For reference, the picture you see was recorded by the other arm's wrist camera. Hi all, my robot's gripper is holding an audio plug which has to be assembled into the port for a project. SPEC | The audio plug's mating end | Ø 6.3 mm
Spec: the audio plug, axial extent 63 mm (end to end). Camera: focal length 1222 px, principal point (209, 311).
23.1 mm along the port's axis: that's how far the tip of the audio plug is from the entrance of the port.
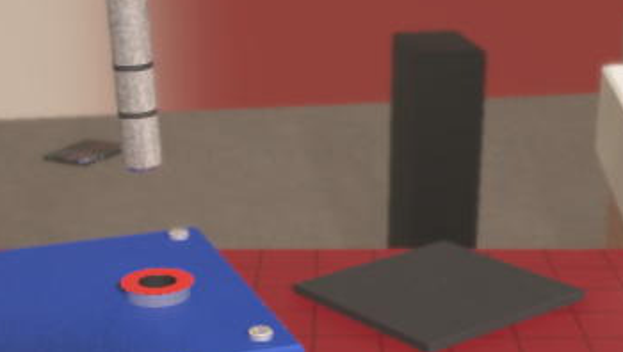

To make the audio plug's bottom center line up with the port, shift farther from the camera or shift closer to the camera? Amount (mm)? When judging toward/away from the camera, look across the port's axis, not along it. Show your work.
Bottom at (143, 168), port at (157, 281)
Gap along the axis ≈ 23.1 mm
Pushed straight in, it lands at (150, 299)
Its miss has a component of 18.3 px closer to the camera
Scale that way ≈ 2.08 px/mm
Offset = 18.3 / 2.08 = 8.8 mm
Final answer: Farther, 8.8 mm

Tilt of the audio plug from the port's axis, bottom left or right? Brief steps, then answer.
Bottom at (143, 168)
20 mm back along its center line: (130, 45)
If it were straight, that would be at (136, 45)
The difference has a component of 5.2 px left
At about 6.38 px/mm, that's 5.2 / 6.38 = 0.8 mm
Its tail end leans asin(0.8 / 20) = 2° that way, so its bottom points right
Final answer: Right

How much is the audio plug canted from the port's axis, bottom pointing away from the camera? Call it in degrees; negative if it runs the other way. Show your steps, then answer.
If it were straight, the audio plug would be seen about 75° from end-on
It's seen about 74° from end-on
Its tail end leans 75 - 74 = 1° closer to the camera, so its bottom points farther from the camera
Final answer: +1
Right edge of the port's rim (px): (177, 280)
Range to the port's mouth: 21.7 cm
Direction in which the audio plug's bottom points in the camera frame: [0.07, 0.92, 0.39]
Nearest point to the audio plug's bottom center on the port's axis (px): (150, 154)
